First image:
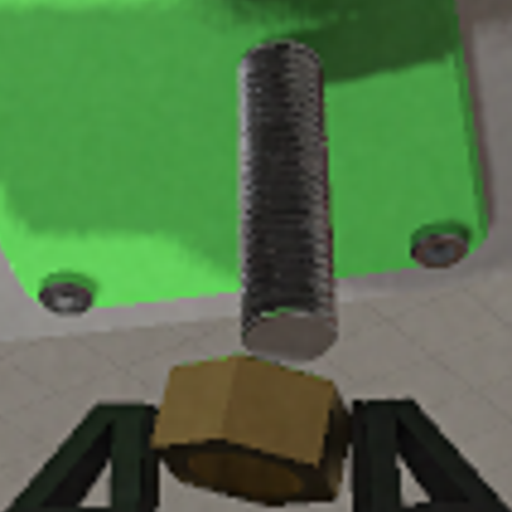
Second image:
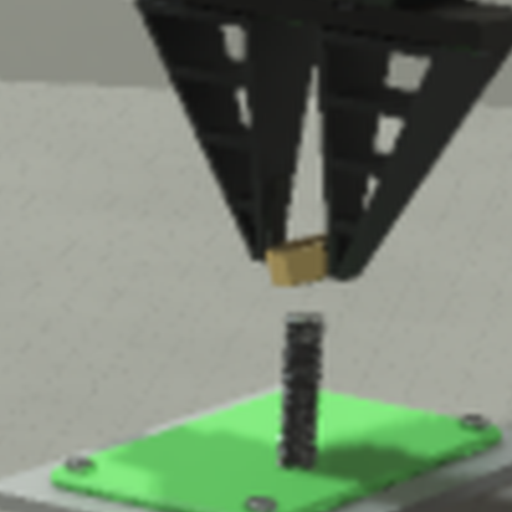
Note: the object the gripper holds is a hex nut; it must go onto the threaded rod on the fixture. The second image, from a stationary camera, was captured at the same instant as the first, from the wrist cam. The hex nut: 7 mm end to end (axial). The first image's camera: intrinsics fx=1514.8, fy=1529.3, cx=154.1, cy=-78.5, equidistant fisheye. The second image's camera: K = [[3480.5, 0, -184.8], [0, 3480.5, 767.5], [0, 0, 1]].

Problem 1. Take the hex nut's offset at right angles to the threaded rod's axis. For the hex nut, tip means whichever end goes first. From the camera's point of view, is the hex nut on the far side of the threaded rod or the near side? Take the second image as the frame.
The far side

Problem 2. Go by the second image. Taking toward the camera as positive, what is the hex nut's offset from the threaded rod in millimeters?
-4 mm

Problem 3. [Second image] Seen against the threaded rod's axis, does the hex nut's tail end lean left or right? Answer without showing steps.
left

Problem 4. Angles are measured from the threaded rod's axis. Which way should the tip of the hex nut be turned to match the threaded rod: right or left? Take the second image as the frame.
Left

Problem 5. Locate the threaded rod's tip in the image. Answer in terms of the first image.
(289, 340)

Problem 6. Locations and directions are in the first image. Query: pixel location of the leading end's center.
(263, 391)

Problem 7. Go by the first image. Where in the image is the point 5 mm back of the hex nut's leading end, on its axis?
(250, 452)

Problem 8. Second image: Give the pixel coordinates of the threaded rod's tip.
(305, 315)

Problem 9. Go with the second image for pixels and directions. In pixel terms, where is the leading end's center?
(310, 277)

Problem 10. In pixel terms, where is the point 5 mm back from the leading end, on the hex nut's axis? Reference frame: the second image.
(305, 251)

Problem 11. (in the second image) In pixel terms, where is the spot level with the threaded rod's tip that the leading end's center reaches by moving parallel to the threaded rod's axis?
(308, 311)

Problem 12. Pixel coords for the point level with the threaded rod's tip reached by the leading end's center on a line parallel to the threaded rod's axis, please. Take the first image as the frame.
(262, 319)
